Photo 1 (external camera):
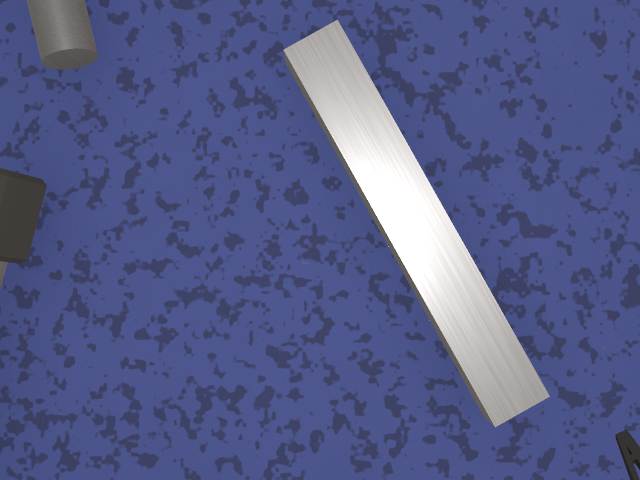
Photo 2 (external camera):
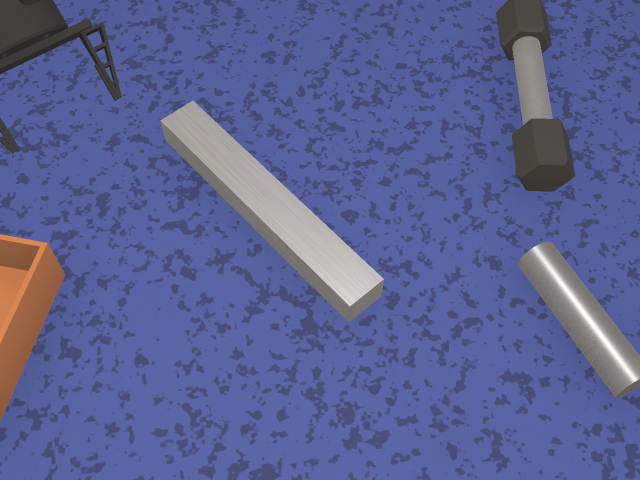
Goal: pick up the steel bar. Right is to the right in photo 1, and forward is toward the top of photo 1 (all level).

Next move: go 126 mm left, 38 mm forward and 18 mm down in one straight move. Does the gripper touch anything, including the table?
No
